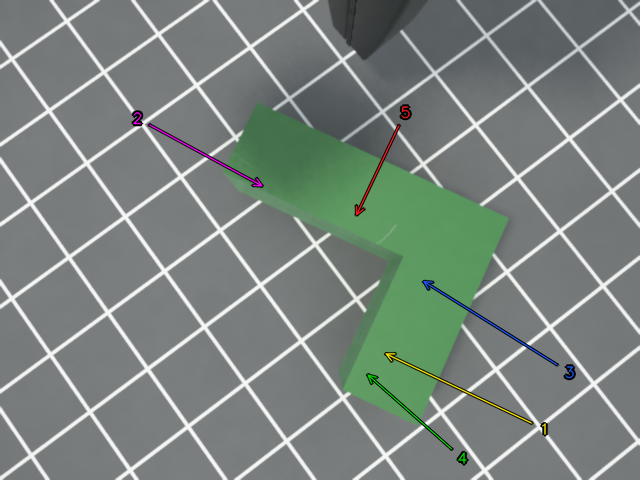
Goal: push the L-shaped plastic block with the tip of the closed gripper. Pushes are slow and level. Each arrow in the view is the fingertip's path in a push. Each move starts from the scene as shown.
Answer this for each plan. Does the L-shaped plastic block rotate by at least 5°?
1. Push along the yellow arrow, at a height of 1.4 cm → Yes.
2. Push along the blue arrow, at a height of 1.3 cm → No.
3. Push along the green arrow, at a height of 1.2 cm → Yes.
